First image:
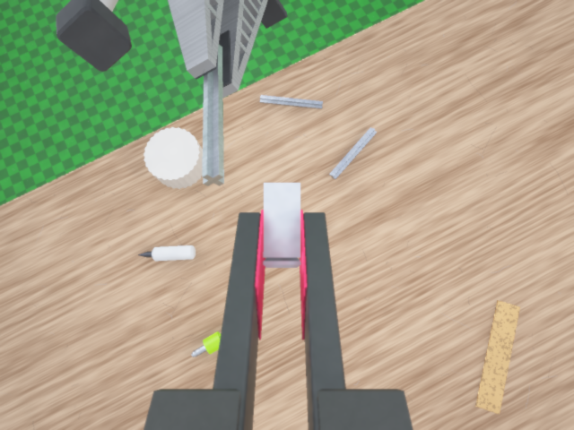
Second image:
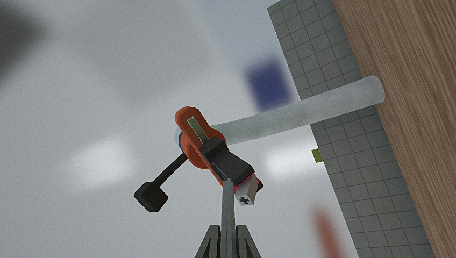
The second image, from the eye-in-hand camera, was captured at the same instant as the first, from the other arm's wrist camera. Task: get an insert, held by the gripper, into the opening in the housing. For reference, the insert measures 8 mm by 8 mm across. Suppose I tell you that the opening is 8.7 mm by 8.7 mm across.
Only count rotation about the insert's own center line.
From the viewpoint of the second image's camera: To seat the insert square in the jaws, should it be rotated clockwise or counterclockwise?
Counterclockwise
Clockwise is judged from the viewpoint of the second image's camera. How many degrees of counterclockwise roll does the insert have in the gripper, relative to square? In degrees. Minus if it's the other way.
-9.5
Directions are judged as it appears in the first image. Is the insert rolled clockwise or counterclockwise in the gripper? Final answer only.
Counterclockwise
